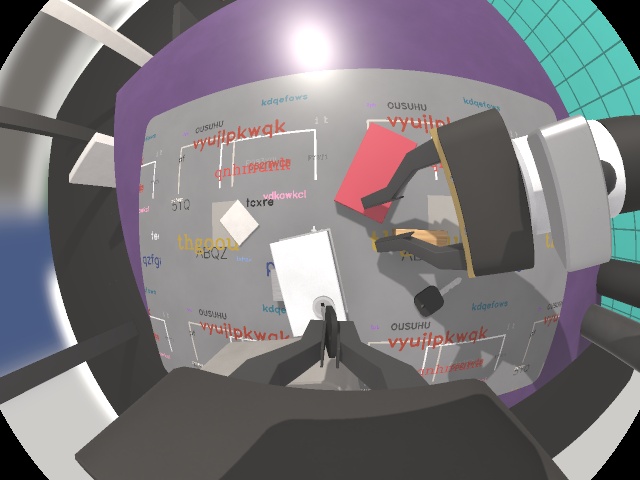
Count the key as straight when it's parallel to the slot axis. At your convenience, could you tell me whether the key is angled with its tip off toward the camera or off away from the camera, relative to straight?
Away
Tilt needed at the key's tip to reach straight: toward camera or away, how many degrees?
Toward, 4°
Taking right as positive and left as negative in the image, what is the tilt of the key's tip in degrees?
-9°
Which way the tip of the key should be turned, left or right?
It should be turned to the right.
